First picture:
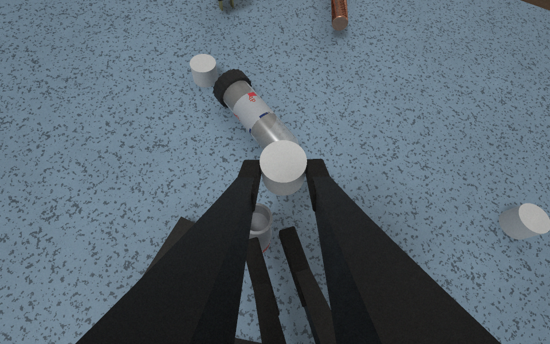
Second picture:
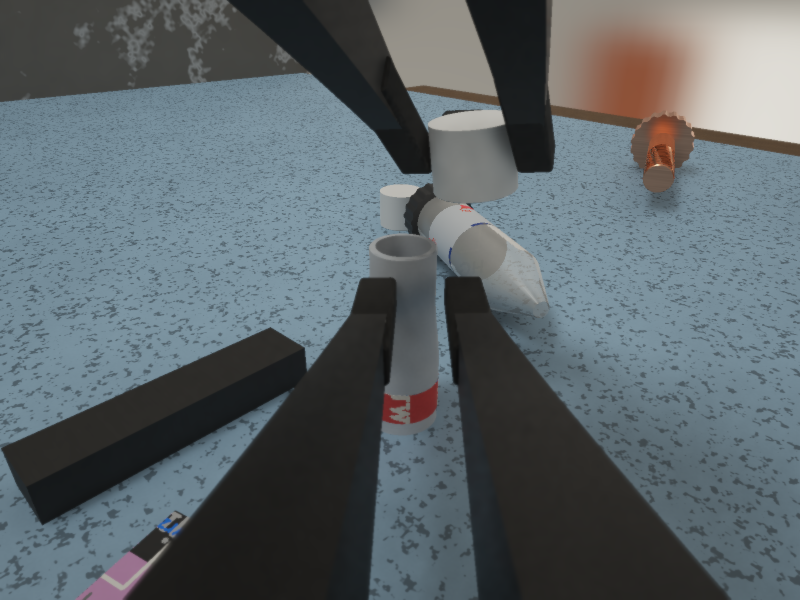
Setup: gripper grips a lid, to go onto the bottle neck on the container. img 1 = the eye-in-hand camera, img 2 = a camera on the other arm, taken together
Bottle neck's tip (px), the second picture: (403, 245)
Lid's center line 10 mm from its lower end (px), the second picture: (473, 151)
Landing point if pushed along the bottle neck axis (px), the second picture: (473, 224)
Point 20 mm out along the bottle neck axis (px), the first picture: (257, 204)
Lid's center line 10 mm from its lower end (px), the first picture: (283, 167)
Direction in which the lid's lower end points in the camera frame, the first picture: [0.04, 0.41, 0.91]
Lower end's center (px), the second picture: (475, 189)
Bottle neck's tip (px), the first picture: (256, 218)
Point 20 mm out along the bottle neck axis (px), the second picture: (403, 165)

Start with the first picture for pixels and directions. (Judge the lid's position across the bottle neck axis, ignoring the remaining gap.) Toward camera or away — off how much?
21.5 mm away from the camera.

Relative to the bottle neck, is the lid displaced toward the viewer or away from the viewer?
Away from the viewer
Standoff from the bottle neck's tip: 9.8 mm
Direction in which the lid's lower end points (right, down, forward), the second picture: [0.11, 0.87, 0.48]

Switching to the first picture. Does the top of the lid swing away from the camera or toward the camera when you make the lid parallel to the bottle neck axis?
Away

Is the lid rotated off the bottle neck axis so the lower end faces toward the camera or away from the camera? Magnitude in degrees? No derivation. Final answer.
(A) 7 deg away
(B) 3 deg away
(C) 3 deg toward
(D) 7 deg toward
B
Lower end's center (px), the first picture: (283, 175)

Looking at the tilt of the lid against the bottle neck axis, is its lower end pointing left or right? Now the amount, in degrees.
6 deg right
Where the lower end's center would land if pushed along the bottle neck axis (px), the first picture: (281, 183)
